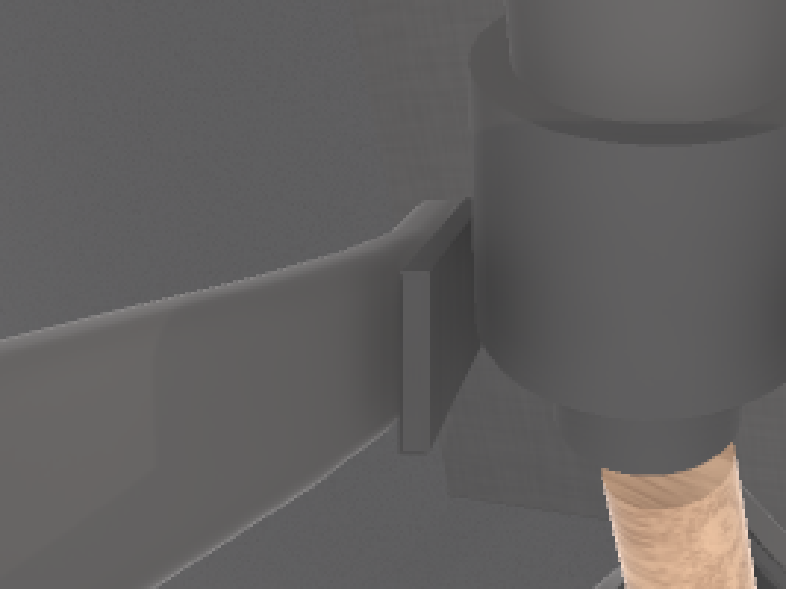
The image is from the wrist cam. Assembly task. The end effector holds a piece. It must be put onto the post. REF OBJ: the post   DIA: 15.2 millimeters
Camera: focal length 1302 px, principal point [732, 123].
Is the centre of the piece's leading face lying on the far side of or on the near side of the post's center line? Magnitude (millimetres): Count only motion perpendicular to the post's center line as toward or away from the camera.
Near side, 2.1 mm

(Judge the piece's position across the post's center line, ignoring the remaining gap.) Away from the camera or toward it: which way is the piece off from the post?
toward

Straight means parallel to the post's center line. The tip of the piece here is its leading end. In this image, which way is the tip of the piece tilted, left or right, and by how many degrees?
Left, 9 degrees

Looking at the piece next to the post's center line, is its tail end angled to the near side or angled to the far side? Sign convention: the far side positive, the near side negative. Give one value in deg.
-3

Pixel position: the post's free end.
[668, 460]

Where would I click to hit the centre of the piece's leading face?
[649, 411]

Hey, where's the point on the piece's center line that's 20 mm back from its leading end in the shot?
[652, 257]

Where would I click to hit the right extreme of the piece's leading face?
[740, 403]

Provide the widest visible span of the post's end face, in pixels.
135 px

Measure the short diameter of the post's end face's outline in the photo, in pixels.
90 px

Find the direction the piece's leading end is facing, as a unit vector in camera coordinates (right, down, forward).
[-0.05, 0.88, 0.48]

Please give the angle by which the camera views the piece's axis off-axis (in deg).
49 deg

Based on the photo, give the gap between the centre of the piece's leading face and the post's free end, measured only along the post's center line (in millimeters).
9.0 mm

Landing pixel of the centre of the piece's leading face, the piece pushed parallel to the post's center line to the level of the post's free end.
[661, 475]

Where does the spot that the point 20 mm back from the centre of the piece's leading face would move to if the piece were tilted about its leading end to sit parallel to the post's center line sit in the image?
[619, 255]

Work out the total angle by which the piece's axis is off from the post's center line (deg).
10 deg
